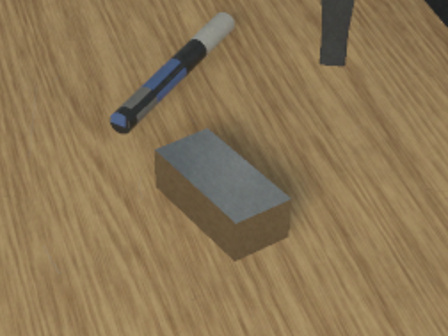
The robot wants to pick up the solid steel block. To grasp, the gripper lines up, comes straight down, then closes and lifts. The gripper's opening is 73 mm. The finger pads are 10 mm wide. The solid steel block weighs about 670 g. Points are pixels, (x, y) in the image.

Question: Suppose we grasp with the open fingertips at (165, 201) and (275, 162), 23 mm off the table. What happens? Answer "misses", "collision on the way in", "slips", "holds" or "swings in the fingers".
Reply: holds
